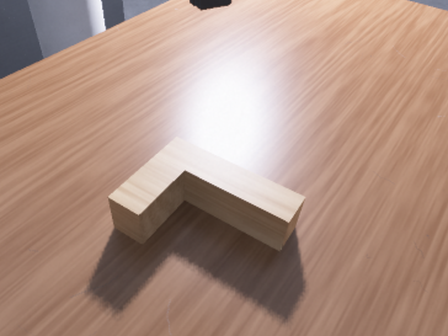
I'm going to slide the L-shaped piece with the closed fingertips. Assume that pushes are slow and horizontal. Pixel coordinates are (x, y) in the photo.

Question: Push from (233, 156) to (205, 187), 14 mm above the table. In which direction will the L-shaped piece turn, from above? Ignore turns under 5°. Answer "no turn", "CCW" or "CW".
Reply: no turn
